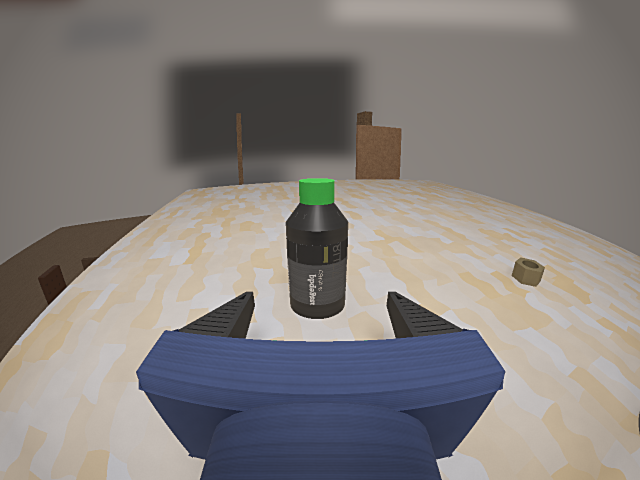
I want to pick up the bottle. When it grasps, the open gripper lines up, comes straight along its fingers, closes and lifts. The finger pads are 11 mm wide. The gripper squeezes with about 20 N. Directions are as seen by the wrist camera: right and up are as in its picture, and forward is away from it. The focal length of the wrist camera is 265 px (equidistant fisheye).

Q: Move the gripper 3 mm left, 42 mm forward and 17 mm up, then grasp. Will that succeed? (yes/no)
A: no

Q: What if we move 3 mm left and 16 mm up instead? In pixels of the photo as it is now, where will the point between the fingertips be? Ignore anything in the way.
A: (316, 274)

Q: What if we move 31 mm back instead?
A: (320, 313)

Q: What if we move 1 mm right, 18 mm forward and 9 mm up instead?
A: (321, 281)

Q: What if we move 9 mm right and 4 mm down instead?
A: (334, 306)
